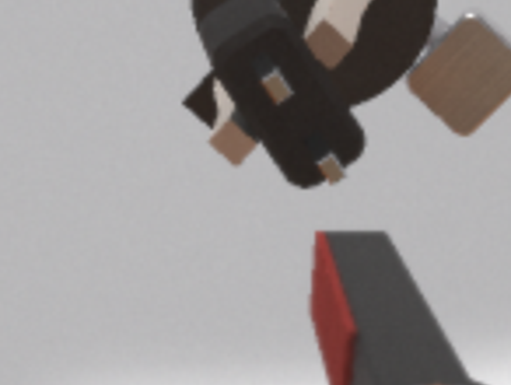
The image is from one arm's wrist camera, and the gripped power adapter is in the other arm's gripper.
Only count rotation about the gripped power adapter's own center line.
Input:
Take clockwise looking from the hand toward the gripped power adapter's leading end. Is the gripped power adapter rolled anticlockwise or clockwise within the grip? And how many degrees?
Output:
anticlockwise, 16.2°
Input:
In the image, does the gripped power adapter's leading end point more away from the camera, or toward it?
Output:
toward
